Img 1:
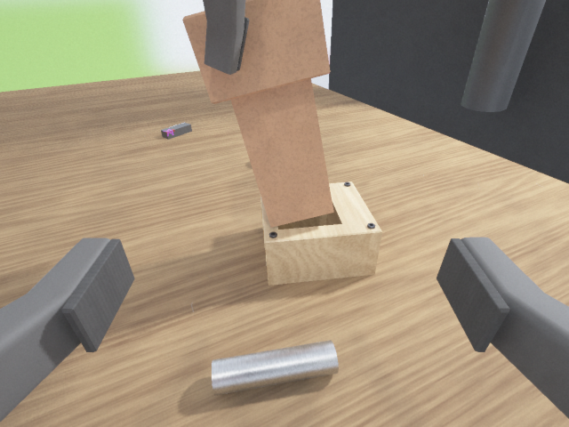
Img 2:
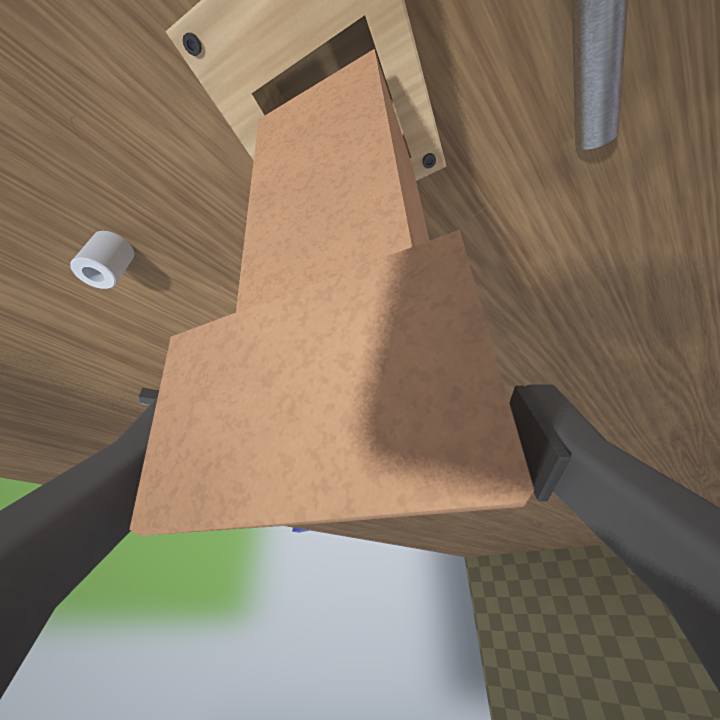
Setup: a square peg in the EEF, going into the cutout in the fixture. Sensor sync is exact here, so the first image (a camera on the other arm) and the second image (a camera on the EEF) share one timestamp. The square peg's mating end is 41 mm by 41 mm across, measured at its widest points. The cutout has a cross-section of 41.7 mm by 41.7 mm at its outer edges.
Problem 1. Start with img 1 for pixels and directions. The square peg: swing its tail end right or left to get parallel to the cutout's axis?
right

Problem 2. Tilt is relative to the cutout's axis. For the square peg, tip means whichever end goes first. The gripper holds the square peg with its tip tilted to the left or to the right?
The tip is tilted to the right.

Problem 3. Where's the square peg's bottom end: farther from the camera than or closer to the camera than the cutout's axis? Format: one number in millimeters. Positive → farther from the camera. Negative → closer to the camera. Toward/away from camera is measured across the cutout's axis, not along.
-0.8

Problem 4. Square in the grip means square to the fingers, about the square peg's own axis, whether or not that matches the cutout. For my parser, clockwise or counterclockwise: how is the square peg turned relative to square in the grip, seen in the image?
counterclockwise

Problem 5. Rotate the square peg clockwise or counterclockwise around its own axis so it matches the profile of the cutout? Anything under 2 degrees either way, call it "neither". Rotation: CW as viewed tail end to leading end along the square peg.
neither

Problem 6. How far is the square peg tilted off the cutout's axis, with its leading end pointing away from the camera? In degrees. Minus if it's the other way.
1

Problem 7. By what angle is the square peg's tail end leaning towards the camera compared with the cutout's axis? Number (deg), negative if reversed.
1
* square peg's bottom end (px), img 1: (298, 203)
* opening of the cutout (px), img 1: (305, 209)
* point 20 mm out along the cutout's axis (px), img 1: (305, 184)
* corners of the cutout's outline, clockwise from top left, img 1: (273, 196), (328, 191), (342, 224), (278, 229)
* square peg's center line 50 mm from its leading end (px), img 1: (281, 134)
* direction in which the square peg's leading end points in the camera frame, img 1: [0.22, 0.80, 0.55]
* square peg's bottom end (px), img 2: (342, 148)
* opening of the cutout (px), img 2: (336, 127)
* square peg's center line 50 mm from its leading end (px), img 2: (351, 253)
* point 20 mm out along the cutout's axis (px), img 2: (334, 150)
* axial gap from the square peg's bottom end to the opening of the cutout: 5.5 mm
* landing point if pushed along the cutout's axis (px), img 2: (343, 141)
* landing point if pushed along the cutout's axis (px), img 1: (298, 209)
